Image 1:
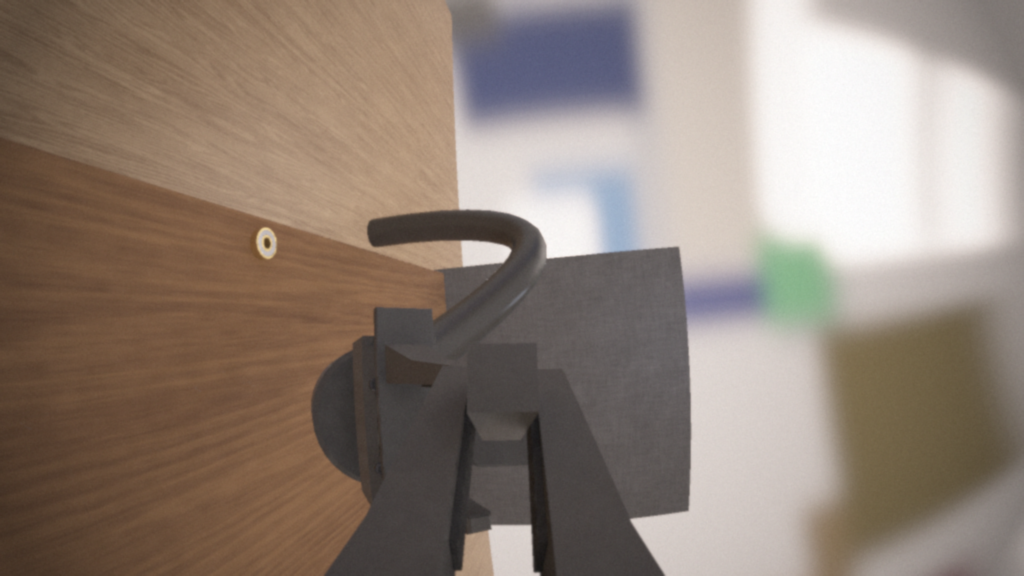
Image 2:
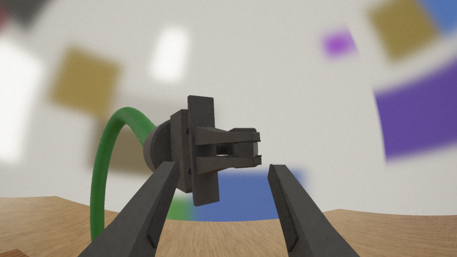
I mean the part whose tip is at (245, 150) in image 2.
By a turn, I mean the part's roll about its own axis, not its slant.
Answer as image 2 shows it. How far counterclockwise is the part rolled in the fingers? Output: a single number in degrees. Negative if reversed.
-2
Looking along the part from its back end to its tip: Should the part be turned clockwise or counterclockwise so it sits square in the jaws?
clockwise
